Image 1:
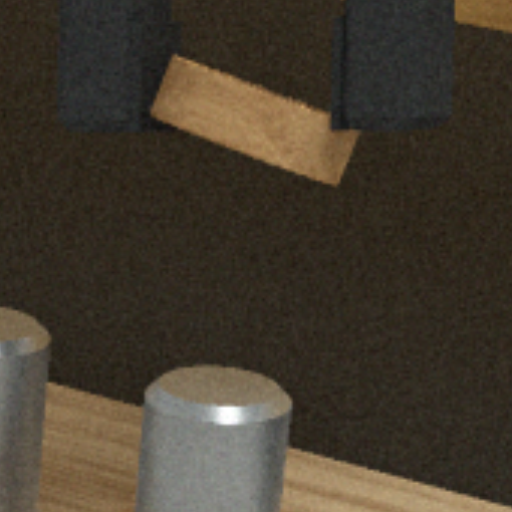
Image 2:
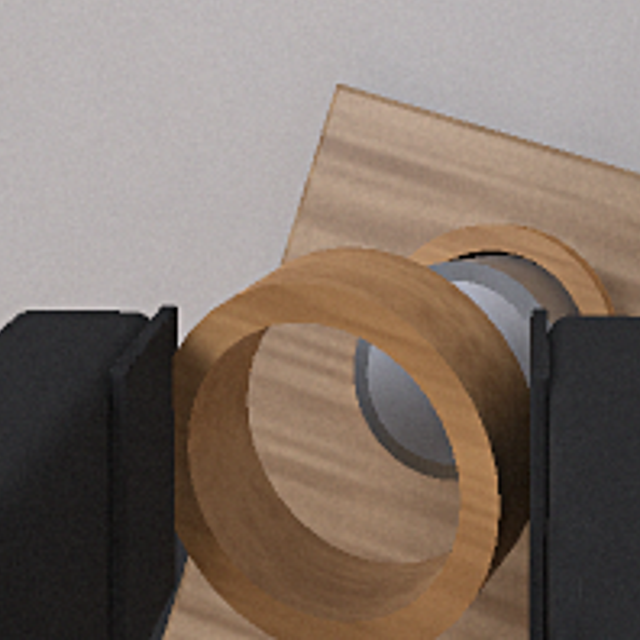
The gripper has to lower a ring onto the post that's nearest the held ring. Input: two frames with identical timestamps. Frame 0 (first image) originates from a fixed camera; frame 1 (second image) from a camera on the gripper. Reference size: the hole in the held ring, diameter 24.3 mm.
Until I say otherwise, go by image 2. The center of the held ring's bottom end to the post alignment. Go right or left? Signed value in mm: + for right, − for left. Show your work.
Leading end at x=372, y=424, post at x=453, y=371
Gap along the axis ≈ 37.9 mm
Pushed straight on, it lands at x=453, y=380
Its miss has a component of 0.7 px right
Scale that way ≈ 9.16 px/mm
Offset = 0.7 / 9.16 = 0.1 mm
So: -0.1
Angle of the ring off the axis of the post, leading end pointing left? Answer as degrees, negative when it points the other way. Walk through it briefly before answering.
Leading end at x=372, y=424
10 mm back along its center line: x=315, y=476
If it were straight, that would be at x=343, y=439
The difference has a component of 28.8 px left
At about 12.39 px/mm, that's 28.8 / 12.39 = 2.3 mm
Its back end leans asin(2.3 / 10) = 13° that way, so its leading end points right
So: -13
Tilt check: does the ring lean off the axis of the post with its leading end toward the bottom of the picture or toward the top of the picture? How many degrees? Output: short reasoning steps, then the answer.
Leading end at x=372, y=424
10 mm back along its center line: x=315, y=476
If it were straight, that would be at x=343, y=439
The difference has a component of 38.0 px toward the bottom of the picture
At about 13.43 px/mm, that's 38.0 / 13.43 = 2.8 mm
Its back end leans asin(2.8 / 10) = 16° that way, so its leading end points toward the top of the picture
So: up, 16°
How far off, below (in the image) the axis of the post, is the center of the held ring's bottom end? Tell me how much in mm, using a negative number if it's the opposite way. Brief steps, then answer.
Leading end at x=372, y=424, post at x=453, y=371
Gap along the axis ≈ 37.9 mm
Pushed straight on, it lands at x=453, y=380
Its miss has a component of 9.1 px toward the bottom of the picture
Scale that way ≈ 9.73 px/mm
Offset = 9.1 / 9.73 = 0.9 mm
So: 0.9
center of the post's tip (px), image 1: x=219, y=386
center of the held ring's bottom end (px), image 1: x=243, y=149
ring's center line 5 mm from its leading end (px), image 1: x=255, y=118
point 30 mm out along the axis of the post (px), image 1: x=237, y=201
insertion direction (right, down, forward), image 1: [-0.01, 0.90, 0.43]
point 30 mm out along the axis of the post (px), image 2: x=392, y=402
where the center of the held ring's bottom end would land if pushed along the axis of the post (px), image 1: x=220, y=384
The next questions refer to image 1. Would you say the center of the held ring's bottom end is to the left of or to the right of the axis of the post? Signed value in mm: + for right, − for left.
0.1
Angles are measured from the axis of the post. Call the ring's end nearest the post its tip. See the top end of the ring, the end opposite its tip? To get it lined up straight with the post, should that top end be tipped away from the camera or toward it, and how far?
Toward the camera, 14 degrees.
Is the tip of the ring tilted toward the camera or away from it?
toward
